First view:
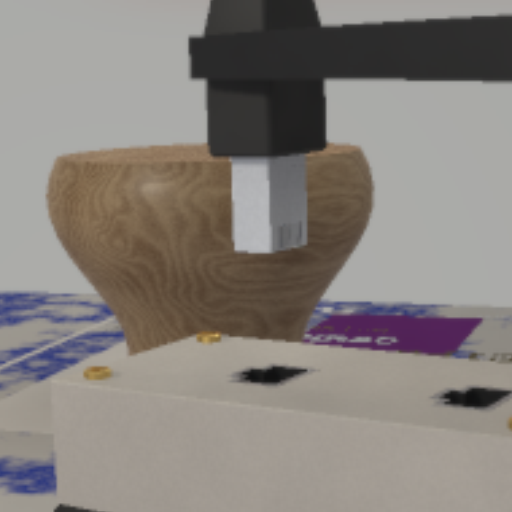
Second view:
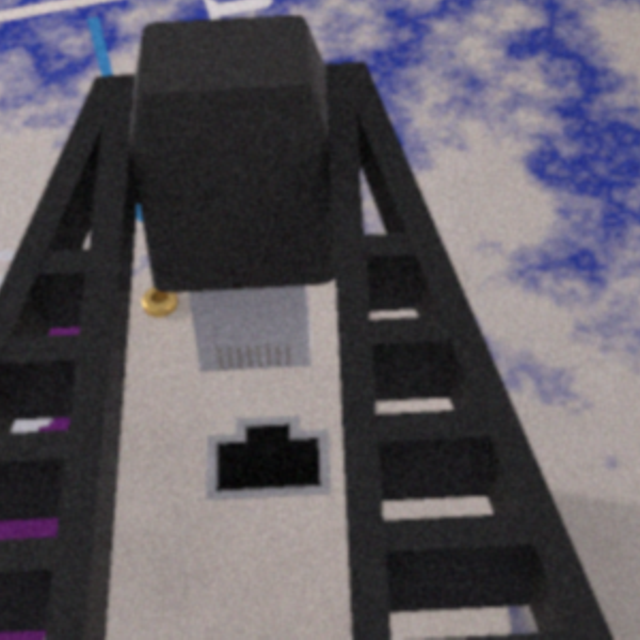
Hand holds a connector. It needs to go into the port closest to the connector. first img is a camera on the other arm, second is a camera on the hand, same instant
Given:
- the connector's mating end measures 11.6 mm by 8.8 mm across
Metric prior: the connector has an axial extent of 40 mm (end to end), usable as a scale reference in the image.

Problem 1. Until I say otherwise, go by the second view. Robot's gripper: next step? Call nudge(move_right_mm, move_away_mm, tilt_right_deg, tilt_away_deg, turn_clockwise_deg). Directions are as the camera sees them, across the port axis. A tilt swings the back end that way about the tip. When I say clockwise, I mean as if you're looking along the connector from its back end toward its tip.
nudge(-0.1, 0.1, 0, 0, 0)
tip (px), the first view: [271, 248]
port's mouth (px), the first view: [274, 375]
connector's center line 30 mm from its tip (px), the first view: [265, 58]
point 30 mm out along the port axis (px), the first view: [269, 188]
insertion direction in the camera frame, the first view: [0.04, 0.98, 0.20]
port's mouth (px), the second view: [268, 464]
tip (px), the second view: [255, 346]
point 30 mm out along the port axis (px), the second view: [248, 285]
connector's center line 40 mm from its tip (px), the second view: [223, 53]
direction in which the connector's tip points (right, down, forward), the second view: [0.04, 0.74, 0.67]
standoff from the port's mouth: 20.5 mm
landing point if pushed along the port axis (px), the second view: [268, 464]
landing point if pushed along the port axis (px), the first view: [274, 375]
